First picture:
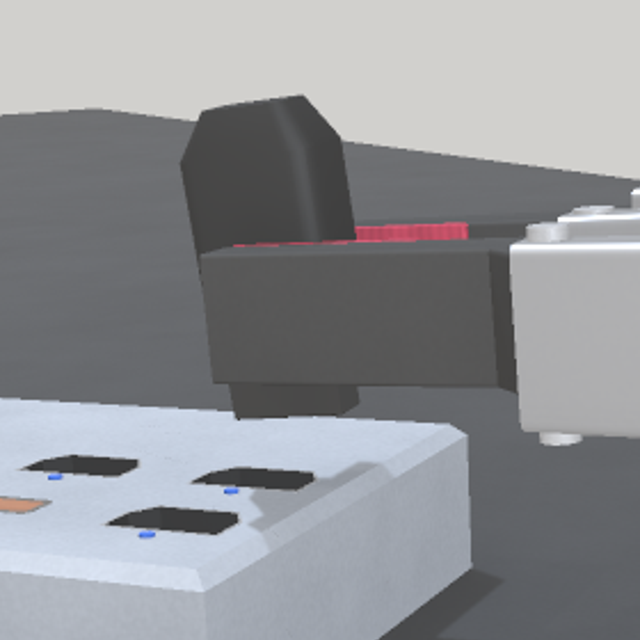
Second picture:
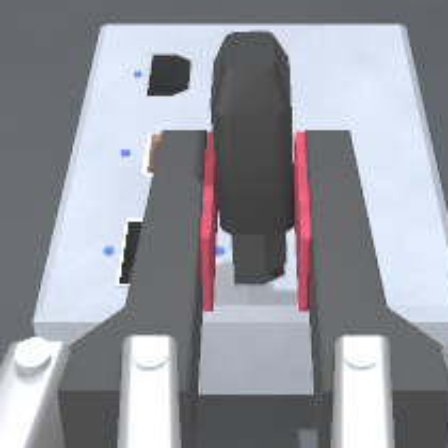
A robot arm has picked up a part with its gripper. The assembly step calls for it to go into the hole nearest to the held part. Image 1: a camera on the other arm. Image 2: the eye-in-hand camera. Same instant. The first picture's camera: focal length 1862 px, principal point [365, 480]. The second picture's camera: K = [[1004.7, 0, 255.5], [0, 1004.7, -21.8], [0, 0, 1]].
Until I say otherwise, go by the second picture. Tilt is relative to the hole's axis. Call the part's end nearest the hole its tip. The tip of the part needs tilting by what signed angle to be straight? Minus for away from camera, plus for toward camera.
-5°
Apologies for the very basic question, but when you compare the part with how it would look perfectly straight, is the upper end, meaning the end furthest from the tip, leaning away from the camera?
Yes
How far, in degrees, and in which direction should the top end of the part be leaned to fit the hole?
3° to the right
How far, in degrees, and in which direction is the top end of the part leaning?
3° to the left
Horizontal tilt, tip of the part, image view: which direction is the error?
Right
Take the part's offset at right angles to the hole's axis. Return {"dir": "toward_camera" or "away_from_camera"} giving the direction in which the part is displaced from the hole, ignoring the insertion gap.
{"dir": "toward_camera"}
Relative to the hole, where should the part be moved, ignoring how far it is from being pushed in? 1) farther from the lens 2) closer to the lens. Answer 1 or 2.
1
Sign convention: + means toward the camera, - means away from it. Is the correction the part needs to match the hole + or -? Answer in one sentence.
The correction is -.
